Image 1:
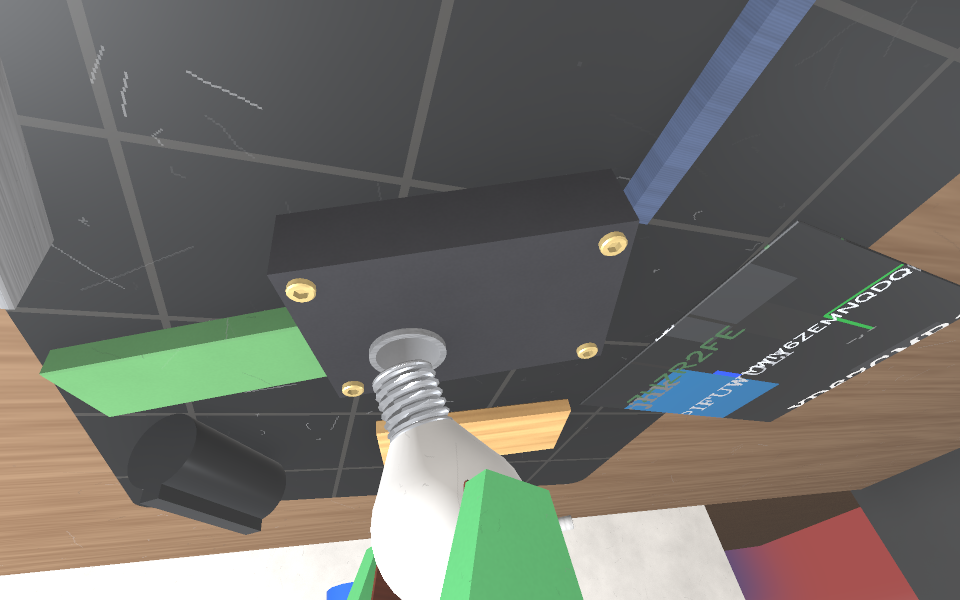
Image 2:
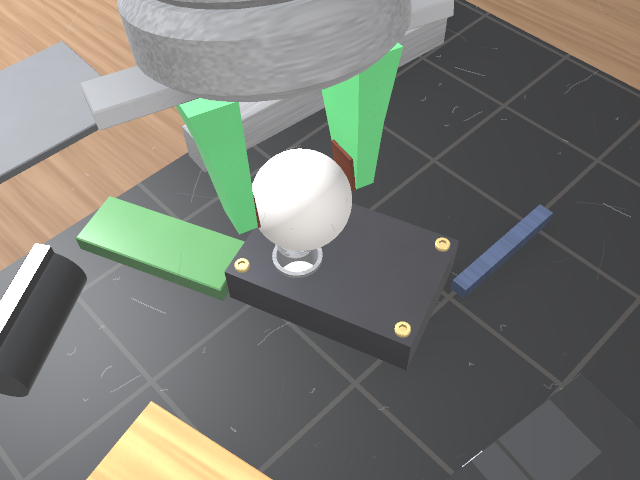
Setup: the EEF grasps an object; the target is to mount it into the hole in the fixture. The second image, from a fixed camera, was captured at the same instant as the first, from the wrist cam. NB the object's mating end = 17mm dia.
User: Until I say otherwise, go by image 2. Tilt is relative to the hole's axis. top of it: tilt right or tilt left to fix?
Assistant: left

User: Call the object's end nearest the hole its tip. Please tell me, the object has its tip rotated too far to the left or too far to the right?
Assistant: Too far to the left.
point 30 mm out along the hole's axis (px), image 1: (416, 461)
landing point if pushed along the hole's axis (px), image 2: (295, 250)
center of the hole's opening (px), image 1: (408, 356)
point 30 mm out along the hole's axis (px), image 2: (293, 208)
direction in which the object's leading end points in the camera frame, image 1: [-0.37, -0.82, 0.43]
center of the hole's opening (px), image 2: (297, 254)

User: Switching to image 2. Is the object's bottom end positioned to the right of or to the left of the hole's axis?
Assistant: left
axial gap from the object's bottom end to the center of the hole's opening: 6.5 mm
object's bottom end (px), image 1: (402, 374)
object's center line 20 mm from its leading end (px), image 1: (426, 445)
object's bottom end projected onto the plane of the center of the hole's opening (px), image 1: (400, 354)
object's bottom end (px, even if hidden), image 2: (294, 240)

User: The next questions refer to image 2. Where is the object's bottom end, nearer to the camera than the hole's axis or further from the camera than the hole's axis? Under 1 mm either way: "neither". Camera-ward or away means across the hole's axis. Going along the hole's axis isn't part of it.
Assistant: further

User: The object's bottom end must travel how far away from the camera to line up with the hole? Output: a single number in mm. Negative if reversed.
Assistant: -2.5

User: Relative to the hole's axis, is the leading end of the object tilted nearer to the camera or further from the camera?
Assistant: further
